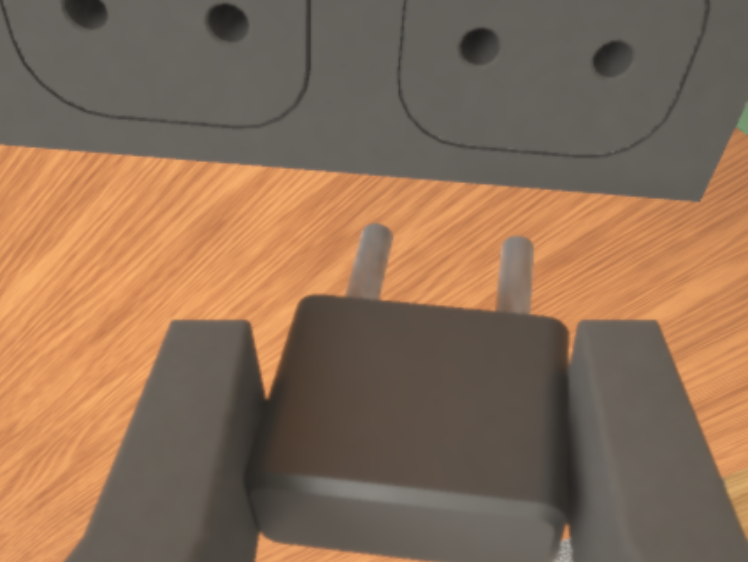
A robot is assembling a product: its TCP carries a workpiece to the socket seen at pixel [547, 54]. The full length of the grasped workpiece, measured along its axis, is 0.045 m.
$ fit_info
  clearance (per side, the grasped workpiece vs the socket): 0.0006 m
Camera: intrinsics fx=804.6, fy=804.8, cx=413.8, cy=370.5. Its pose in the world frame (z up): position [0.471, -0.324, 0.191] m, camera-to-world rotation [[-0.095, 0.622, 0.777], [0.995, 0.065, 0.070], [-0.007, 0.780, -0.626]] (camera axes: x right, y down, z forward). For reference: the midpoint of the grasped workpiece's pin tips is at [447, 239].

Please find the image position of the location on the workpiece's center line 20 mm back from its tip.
[429, 349]
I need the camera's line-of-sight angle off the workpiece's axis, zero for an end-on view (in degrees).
41
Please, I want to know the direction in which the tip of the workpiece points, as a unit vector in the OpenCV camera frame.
[0.13, -0.76, 0.63]
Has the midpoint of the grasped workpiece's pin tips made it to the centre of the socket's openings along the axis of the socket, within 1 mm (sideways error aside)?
no
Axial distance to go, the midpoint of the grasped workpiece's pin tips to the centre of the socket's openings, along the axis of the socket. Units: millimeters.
23.4 mm
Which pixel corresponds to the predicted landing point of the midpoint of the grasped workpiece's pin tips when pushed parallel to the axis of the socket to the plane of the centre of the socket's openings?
[444, 136]
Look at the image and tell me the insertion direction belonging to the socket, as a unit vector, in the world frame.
[0.00, 0.00, -1.00]
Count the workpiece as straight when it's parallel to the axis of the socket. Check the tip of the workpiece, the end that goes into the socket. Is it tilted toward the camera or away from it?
Away from it
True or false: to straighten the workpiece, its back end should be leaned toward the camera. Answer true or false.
false
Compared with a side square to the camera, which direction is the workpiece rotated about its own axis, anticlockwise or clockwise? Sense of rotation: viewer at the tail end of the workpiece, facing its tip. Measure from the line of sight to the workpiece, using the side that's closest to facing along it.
anticlockwise
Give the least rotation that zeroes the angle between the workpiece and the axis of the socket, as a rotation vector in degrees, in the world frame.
[-7, 0, 0]
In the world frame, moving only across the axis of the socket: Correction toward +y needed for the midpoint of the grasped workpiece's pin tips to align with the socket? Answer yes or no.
yes
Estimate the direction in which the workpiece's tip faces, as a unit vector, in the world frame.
[0.01, 0.13, -0.99]
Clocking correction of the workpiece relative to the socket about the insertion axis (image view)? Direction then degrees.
CW 5 deg
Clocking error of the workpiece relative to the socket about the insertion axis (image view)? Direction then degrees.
CCW 5 deg
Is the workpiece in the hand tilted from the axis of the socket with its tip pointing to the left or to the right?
right
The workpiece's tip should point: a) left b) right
a
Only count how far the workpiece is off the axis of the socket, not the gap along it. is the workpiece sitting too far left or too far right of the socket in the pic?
too far left
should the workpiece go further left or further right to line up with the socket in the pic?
further right
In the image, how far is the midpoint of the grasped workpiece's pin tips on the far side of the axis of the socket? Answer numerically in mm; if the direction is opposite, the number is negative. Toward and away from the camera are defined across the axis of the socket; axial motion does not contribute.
11.0
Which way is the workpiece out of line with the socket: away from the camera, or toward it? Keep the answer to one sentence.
It is out of line away from the camera.
